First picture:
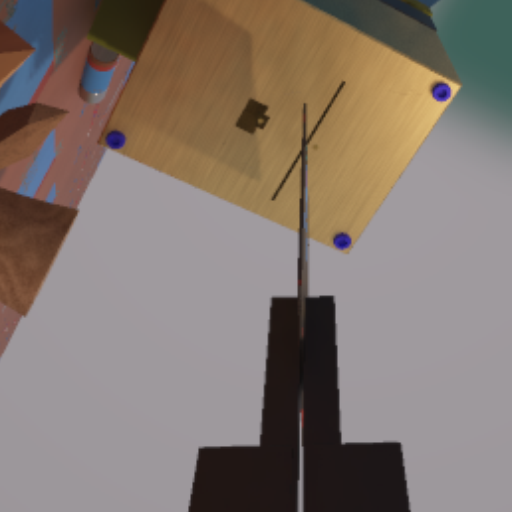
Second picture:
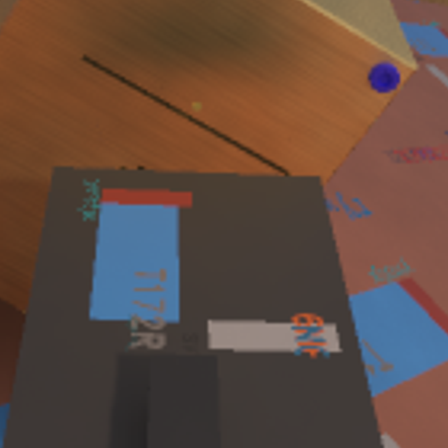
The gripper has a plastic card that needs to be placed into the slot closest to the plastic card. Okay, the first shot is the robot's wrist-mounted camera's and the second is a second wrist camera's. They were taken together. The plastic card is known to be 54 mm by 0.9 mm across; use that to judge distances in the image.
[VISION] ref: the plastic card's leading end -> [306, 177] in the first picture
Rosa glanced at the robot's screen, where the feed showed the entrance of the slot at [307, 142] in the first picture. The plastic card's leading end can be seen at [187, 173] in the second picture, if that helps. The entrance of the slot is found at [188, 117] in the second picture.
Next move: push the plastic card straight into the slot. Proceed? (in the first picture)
Not yet. Turn the plastic card 29° clockwise, as seen from its tail end. Then guide it straight in.
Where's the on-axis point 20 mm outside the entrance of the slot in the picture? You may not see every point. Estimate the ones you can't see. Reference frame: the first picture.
[306, 170]
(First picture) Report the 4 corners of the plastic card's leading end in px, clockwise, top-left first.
[303, 106], [306, 106], [309, 241], [306, 241]
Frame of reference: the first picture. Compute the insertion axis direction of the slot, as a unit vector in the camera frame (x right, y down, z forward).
[-0.03, -0.41, 0.91]
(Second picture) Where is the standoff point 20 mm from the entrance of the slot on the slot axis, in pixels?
[188, 162]
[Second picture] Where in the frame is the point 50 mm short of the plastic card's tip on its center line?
[192, 328]
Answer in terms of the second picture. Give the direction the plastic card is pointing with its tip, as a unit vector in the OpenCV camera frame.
[-0.05, -0.42, 0.91]
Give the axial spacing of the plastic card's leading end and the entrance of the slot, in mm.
24.3 mm
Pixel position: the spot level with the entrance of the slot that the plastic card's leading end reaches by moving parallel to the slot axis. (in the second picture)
[188, 117]
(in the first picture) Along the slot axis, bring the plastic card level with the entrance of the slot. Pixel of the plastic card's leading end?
[306, 142]
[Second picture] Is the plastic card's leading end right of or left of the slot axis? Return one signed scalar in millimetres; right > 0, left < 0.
-0.1
